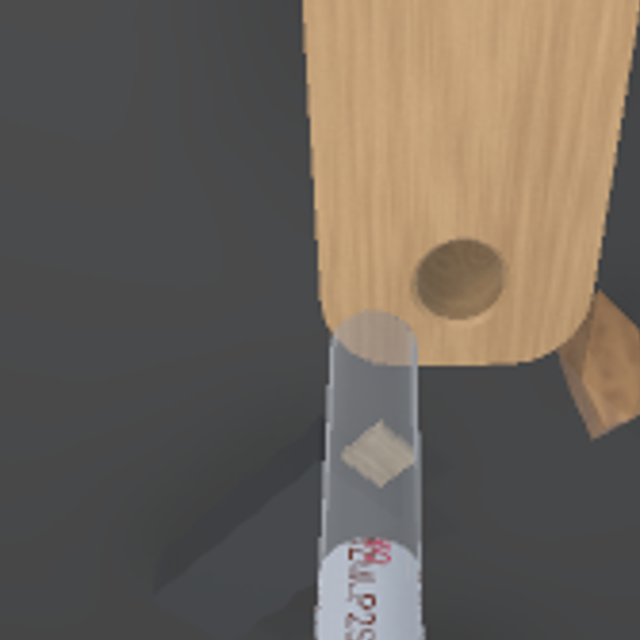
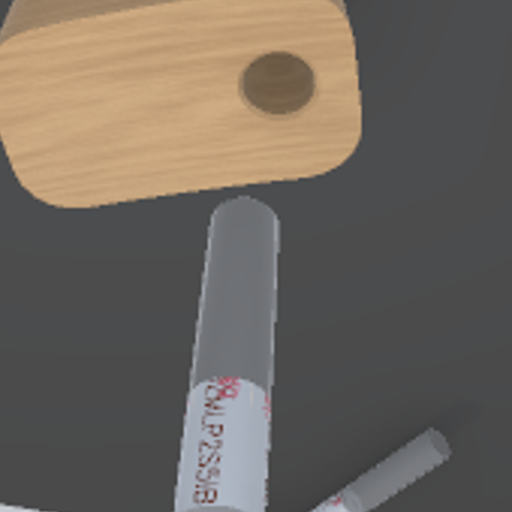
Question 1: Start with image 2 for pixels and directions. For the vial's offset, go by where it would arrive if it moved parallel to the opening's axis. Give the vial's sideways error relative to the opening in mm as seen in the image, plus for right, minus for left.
-7.4 mm
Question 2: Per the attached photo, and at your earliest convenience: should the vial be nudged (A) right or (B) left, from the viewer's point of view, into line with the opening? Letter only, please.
A
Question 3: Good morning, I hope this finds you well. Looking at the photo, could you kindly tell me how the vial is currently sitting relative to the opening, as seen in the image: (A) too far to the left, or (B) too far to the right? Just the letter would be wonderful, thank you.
A
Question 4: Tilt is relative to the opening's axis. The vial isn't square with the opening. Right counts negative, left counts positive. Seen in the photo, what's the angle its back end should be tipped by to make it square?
-3.7°
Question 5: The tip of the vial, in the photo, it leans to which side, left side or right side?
right
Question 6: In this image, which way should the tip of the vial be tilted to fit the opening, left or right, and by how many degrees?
Left, 3.7 degrees
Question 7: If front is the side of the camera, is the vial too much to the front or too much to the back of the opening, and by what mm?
Too much to the back, 13.3 mm.
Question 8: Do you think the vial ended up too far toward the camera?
No
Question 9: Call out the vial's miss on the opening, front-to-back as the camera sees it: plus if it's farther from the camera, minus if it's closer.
+13.3 mm
